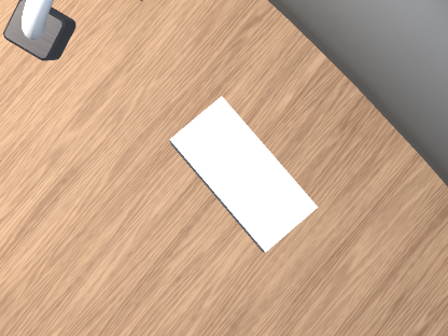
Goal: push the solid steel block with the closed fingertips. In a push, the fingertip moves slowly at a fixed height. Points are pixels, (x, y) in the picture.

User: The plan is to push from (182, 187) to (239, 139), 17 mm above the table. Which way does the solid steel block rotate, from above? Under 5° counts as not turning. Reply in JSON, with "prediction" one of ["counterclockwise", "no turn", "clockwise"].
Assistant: {"prediction": "clockwise"}
